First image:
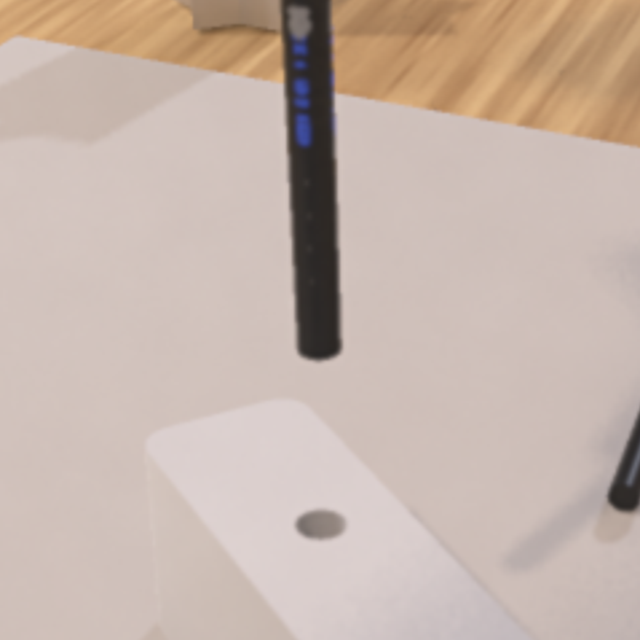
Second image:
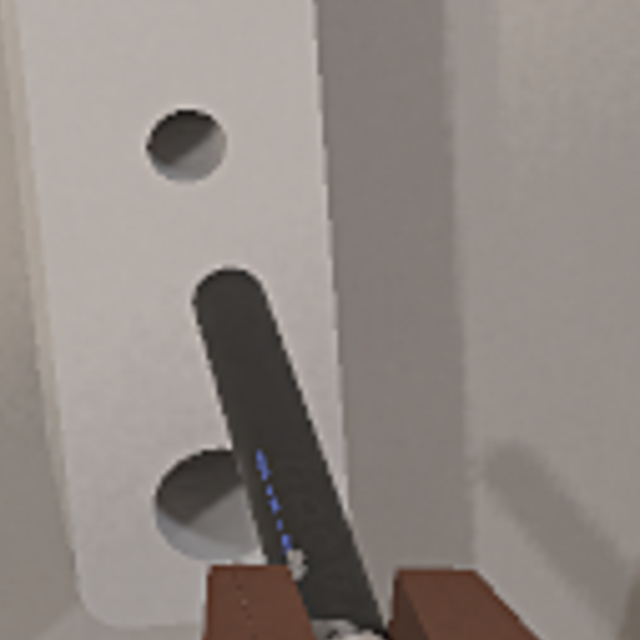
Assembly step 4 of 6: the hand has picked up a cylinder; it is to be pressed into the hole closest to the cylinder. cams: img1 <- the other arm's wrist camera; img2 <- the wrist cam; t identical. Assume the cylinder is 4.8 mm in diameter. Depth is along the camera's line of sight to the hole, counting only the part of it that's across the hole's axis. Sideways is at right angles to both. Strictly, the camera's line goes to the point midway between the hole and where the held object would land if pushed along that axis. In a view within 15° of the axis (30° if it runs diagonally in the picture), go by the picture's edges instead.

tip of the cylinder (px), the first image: (319, 348)
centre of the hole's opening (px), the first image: (321, 524)
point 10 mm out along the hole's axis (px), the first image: (320, 449)
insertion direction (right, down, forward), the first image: [-0.03, 0.81, 0.58]
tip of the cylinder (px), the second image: (229, 301)
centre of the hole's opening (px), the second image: (186, 146)
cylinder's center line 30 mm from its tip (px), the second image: (304, 533)
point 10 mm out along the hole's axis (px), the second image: (208, 192)
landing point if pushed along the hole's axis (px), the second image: (175, 176)
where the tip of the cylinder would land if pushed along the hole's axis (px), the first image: (322, 537)
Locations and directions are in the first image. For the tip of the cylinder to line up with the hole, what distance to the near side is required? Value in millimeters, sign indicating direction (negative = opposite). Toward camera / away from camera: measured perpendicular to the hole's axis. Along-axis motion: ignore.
-2.5
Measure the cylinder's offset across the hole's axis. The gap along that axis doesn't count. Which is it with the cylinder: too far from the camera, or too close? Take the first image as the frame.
Too close to the camera, 2.5 mm.
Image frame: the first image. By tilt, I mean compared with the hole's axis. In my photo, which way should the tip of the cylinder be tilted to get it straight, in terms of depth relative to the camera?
Toward the camera
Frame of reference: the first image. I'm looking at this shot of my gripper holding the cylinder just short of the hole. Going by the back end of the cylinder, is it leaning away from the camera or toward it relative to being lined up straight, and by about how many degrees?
Toward the camera, 2°
